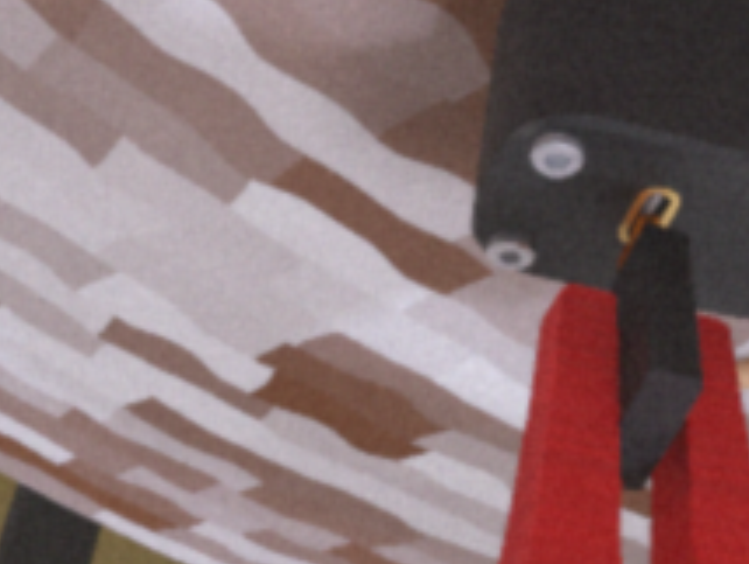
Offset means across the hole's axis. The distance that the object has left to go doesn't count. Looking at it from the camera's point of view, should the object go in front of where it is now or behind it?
front

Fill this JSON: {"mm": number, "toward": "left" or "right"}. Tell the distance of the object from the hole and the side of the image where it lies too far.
{"mm": 1, "toward": "left"}

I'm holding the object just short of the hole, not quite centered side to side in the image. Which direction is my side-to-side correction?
Rightward.

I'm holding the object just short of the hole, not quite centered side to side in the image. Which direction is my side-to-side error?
Leftward.

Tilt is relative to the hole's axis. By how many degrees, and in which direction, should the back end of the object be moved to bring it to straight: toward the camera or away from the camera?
18°, away from the camera

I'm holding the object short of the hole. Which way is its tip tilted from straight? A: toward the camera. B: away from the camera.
B
